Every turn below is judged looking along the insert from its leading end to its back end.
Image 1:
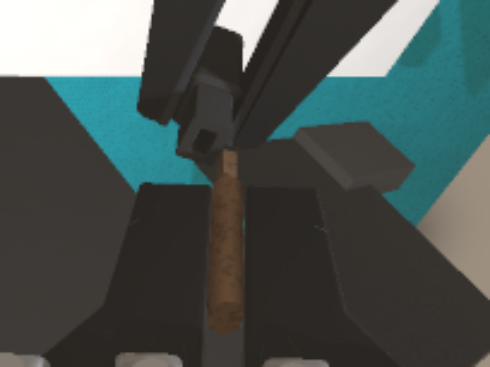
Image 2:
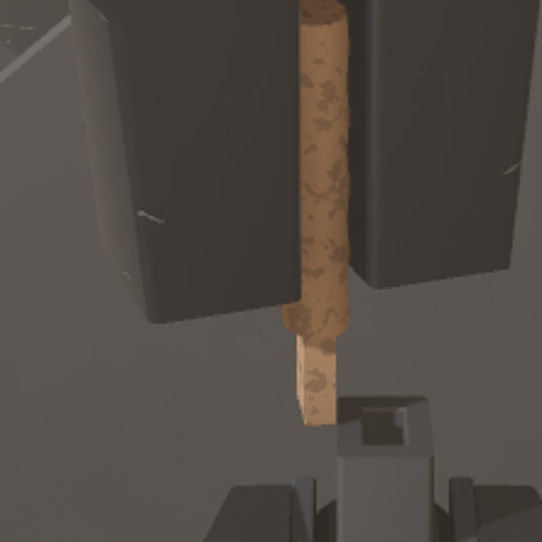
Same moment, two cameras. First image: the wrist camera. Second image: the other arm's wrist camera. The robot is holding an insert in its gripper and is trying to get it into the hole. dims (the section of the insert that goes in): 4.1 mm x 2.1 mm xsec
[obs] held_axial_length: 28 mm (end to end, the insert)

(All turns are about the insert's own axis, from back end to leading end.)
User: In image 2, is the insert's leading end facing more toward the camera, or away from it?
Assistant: away
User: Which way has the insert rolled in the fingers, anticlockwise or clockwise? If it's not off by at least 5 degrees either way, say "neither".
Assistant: anticlockwise
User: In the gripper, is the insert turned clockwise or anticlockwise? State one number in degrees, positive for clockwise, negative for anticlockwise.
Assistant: -12
